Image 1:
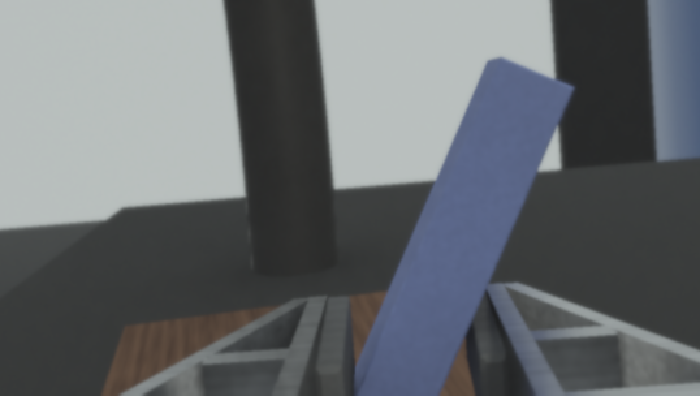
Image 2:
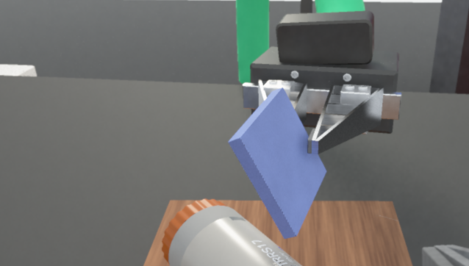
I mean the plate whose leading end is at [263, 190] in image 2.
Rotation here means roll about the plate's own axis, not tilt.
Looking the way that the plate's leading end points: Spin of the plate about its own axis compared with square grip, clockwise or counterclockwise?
clockwise
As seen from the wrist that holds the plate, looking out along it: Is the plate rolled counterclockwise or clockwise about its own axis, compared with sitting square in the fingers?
clockwise
